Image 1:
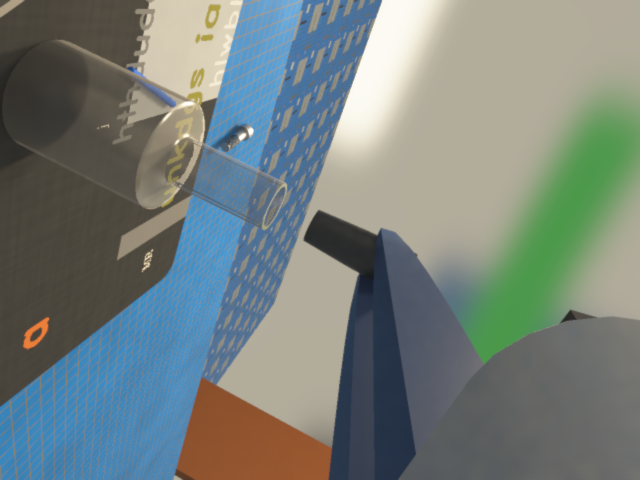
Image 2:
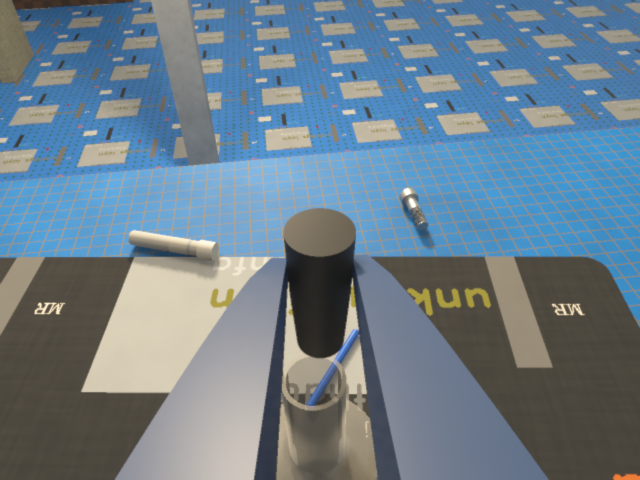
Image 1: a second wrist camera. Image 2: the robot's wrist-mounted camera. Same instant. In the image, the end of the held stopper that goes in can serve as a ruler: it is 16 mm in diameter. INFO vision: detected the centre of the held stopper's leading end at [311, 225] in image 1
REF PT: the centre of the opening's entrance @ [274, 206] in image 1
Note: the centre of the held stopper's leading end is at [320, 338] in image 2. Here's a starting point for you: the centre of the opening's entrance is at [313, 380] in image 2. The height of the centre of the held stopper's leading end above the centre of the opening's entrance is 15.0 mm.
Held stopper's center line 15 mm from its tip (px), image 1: [346, 242]
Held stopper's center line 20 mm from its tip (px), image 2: [320, 291]
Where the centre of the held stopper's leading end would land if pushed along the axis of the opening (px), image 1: [277, 208]

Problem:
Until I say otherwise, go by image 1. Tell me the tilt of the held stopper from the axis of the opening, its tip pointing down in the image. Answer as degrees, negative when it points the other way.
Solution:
-0.7
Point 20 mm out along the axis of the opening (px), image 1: [321, 229]
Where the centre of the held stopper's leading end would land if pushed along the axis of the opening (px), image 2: [321, 368]

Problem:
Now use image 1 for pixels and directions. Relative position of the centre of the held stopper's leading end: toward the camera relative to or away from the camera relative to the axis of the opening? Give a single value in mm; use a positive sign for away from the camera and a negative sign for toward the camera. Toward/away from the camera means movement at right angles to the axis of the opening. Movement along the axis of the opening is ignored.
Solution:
4.7

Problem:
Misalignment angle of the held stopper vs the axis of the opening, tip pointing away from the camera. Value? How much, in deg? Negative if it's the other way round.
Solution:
-0.9

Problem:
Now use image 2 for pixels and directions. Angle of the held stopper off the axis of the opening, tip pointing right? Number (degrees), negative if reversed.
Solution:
-1.1

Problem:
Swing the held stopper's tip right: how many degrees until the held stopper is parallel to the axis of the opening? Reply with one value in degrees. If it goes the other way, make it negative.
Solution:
1.1
